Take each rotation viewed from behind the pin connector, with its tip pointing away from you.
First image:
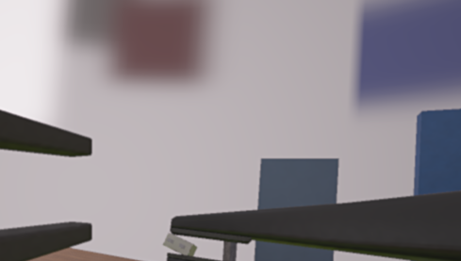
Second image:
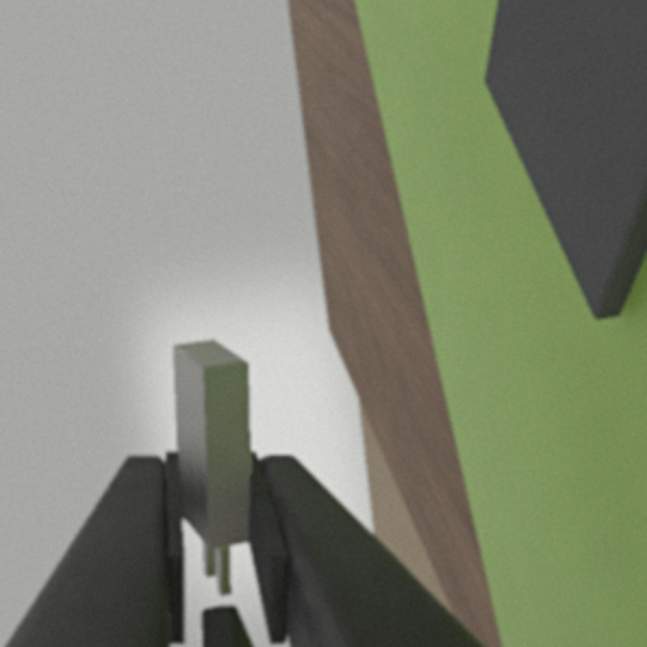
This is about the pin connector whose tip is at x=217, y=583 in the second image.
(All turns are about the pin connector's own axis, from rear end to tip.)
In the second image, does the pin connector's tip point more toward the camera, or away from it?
Away
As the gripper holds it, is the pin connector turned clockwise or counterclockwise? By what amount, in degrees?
18 deg counterclockwise
